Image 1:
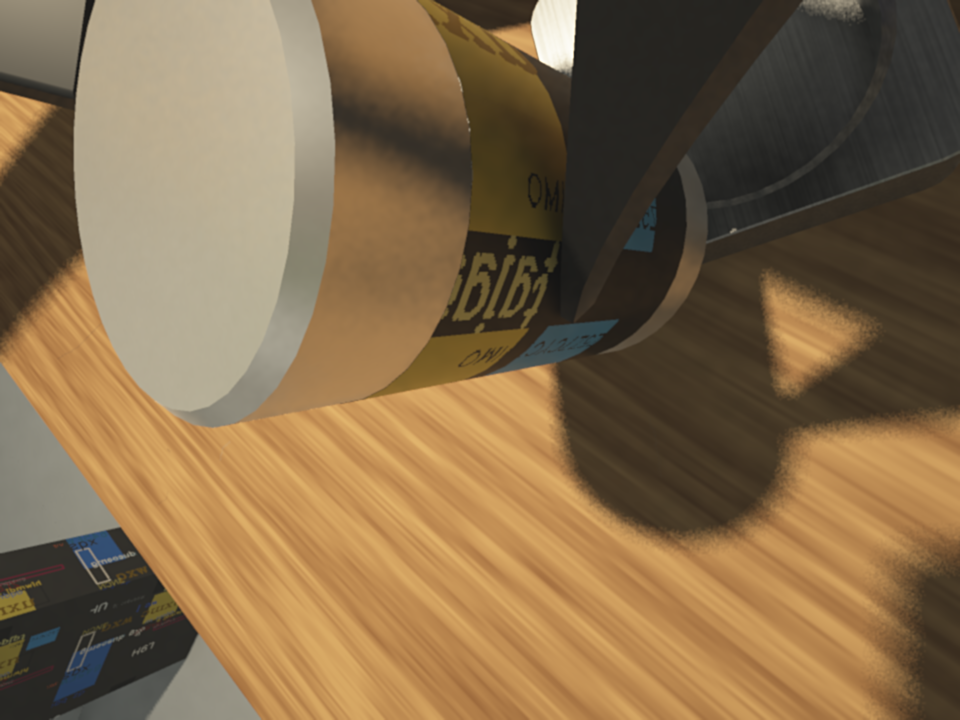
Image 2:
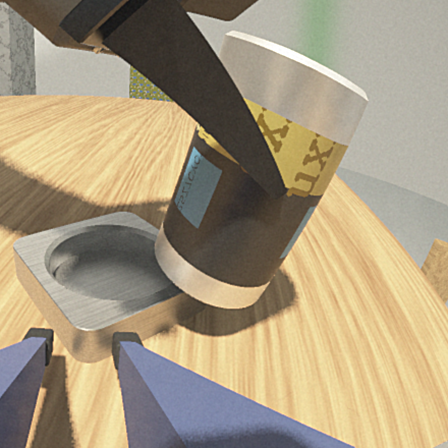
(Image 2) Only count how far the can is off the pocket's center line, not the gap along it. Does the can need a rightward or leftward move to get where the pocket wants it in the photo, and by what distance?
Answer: Leftward, 42 mm
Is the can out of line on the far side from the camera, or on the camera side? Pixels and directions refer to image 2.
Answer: On the camera side, 4 mm.
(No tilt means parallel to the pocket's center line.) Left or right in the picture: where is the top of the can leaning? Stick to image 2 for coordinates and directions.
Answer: Right
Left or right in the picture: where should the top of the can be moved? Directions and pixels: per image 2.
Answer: Left
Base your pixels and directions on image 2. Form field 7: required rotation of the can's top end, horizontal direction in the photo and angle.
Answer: Left, 11°
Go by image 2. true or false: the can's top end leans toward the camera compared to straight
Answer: true
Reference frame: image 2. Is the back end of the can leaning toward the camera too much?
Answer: Yes
